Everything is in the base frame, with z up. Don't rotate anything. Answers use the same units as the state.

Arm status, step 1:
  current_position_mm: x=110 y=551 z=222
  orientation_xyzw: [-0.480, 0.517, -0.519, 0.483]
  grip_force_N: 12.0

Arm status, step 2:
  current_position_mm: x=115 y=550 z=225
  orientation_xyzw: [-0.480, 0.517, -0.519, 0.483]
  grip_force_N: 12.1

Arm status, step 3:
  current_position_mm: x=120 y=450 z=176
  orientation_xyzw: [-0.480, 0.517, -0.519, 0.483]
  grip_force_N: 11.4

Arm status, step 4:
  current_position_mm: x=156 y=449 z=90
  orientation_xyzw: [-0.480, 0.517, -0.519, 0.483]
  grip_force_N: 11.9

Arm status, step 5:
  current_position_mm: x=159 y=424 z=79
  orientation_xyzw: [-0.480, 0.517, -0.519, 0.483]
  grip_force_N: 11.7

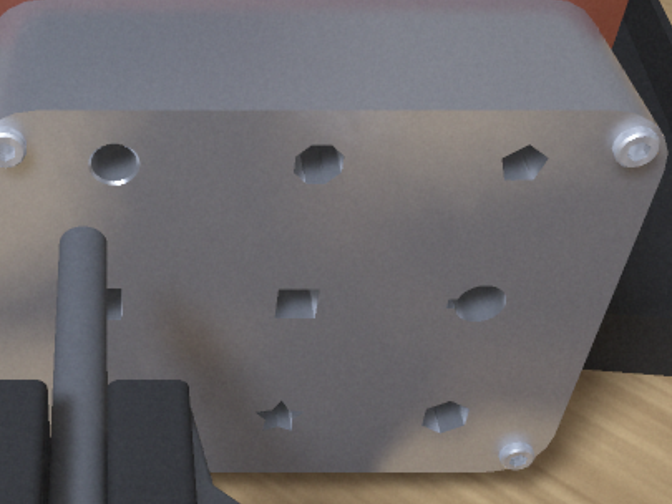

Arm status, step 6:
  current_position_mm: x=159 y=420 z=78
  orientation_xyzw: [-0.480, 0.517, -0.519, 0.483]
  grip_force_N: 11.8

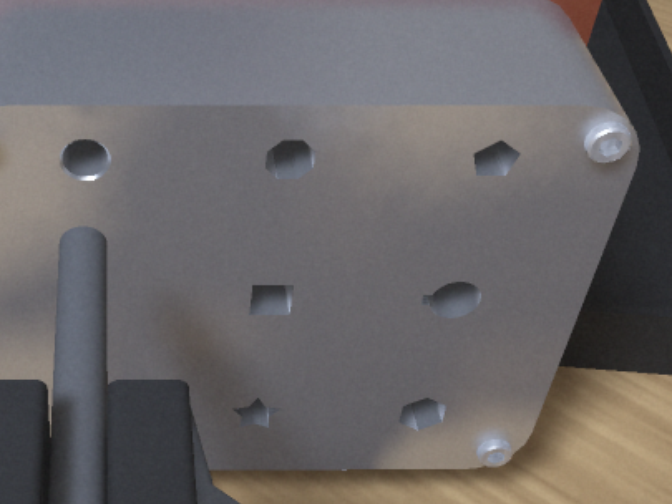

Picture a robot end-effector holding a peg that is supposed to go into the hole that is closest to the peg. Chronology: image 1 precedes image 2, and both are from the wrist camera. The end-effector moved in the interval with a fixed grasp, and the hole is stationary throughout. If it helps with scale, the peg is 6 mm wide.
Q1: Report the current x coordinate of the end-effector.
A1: 159 mm
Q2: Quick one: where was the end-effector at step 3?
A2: x=120 y=450 z=176
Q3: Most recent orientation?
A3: [-0.480, 0.517, -0.519, 0.483]
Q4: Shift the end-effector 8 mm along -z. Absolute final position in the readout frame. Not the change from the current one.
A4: x=159 y=420 z=70
